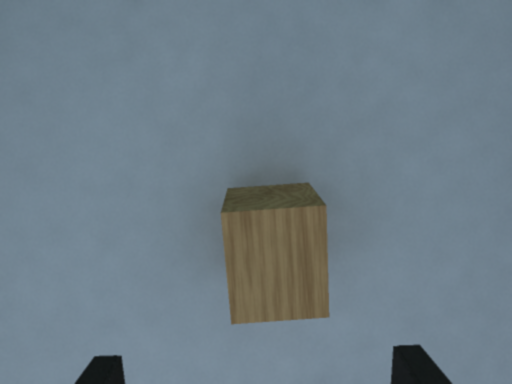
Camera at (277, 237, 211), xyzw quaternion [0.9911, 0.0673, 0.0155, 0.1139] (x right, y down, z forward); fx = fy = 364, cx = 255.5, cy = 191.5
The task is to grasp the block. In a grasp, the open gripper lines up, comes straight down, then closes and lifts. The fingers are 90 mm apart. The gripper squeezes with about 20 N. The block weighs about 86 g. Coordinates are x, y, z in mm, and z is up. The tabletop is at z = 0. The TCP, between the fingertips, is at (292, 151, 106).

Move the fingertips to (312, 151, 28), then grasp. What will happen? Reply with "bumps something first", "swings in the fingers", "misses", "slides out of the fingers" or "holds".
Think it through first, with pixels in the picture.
Open fingertips: (209, 278) and (374, 272)
Their height above the table: 28 mm
Way in: clear.
The fingers overlap it by 23 mm from their tips.
Width at the pads: 49 mm
Once gripped, the pads press on it about 5° from head-on.
Weight: about 86 g
Center of mass: (273, 246), 16 mm horizontally from the middle of where it's gripped
The pads can hold that.
Answer: holds

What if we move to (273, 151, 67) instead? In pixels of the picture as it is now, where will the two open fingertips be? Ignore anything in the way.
(110, 307) and (316, 300)

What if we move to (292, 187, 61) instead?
(164, 229) and (370, 223)

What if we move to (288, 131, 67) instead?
(142, 351) and (341, 344)

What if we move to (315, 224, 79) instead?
(223, 159) and (468, 152)

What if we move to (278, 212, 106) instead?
(90, 197) and (392, 187)

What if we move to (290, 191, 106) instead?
(127, 264) and (415, 255)

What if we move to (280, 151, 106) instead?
(89, 372) and (357, 363)
